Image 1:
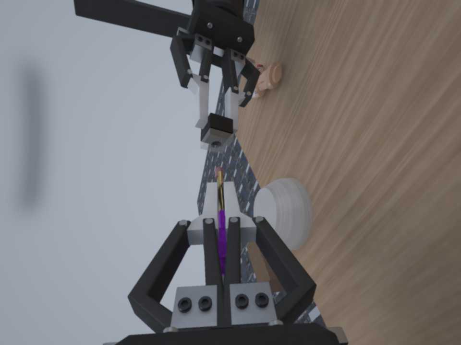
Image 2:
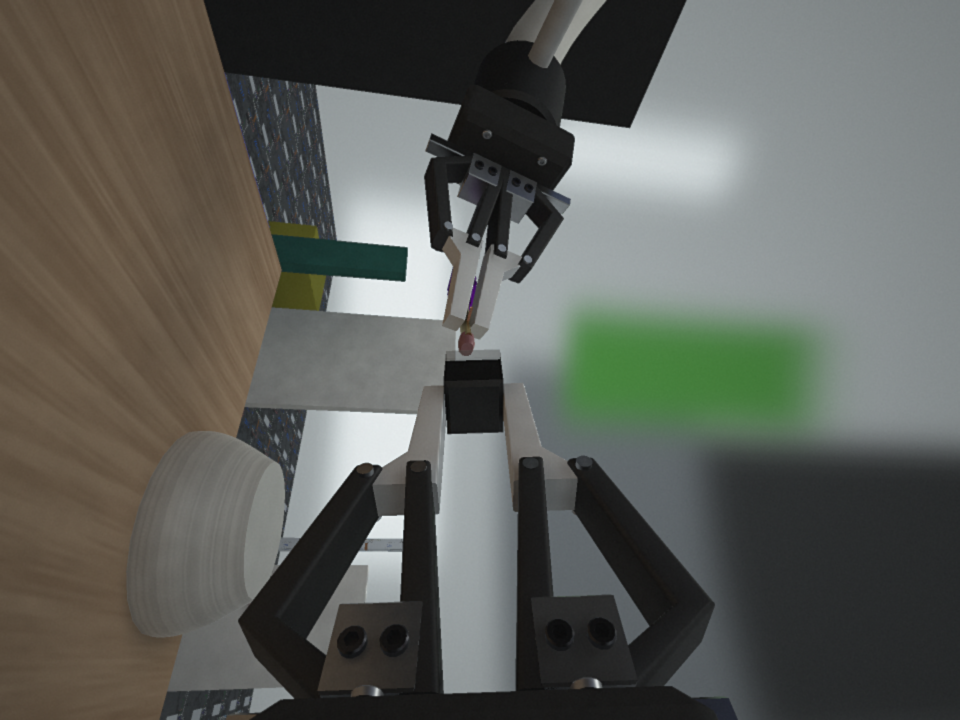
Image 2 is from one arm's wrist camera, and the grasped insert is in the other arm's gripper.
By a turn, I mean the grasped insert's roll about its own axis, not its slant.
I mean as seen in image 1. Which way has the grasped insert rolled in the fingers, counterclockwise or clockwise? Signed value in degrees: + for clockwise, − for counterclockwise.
9
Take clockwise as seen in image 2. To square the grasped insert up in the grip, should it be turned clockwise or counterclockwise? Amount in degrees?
9 degrees clockwise
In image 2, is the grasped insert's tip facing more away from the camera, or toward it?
toward
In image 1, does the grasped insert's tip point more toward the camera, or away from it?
away
